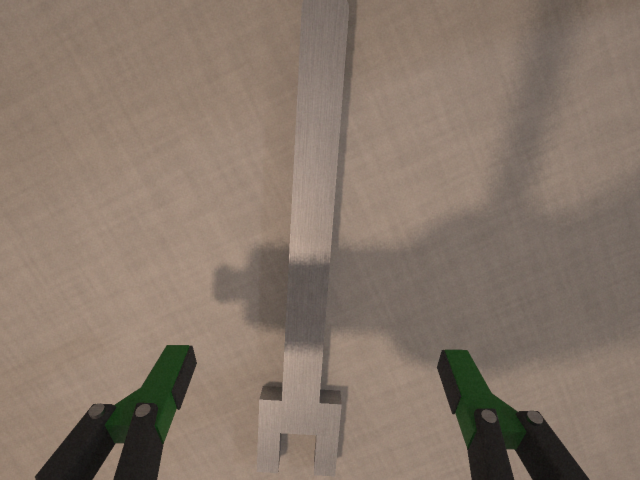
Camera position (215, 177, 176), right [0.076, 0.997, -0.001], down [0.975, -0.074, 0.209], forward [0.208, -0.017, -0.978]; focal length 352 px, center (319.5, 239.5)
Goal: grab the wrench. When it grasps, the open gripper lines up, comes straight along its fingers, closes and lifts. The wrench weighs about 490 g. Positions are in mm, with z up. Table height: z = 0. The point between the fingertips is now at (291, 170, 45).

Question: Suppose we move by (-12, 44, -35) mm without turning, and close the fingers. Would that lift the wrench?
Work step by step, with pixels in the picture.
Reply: Open fingertips: (304, 289) and (504, 293)
Their height above the table: 10 mm
Way in: a finger hits the wrench at (286, 301).
Answer: No

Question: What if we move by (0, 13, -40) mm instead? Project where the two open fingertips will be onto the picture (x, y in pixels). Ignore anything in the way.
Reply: (247, 312) and (439, 315)

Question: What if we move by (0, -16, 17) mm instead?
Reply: (134, 382) and (410, 387)

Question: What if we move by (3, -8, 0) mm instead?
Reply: (177, 362) and (420, 366)
